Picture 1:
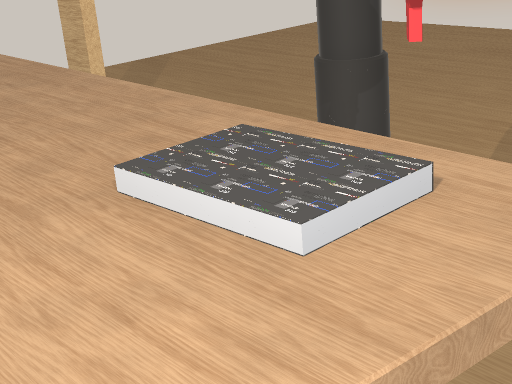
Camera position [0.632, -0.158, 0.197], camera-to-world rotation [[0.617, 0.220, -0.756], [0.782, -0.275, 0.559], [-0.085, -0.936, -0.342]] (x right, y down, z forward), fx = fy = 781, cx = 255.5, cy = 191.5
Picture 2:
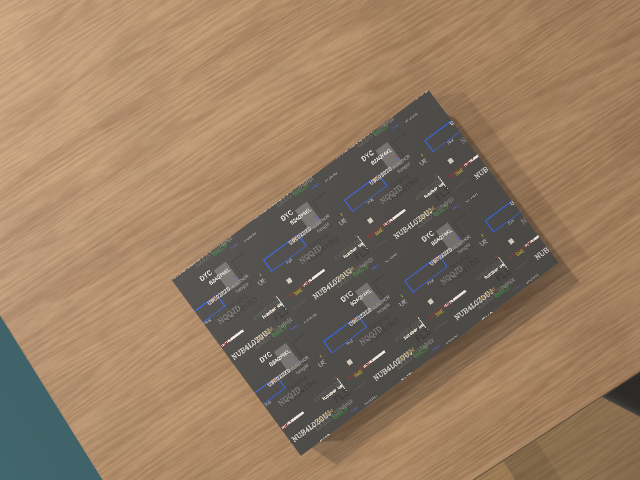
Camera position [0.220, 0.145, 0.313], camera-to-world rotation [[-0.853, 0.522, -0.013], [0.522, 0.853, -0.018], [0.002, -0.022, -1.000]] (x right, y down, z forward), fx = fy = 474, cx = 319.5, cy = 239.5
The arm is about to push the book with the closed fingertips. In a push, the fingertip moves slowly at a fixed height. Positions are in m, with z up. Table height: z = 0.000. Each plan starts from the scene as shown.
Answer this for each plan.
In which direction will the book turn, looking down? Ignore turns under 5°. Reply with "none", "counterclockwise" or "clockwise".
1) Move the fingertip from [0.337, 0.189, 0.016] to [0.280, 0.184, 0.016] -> none
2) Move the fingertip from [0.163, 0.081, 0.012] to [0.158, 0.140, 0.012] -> clockwise
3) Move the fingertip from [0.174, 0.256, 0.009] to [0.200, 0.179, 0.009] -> none
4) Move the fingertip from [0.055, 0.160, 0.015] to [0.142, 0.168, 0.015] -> none
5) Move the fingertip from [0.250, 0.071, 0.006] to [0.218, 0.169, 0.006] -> counterclockwise
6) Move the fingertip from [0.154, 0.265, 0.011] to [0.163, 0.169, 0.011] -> counterclockwise
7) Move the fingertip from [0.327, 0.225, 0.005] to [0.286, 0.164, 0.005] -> clockwise
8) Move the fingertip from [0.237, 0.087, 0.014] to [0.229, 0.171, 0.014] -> counterclockwise
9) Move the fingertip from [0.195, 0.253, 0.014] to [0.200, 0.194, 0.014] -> none
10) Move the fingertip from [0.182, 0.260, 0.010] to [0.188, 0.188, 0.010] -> counterclockwise
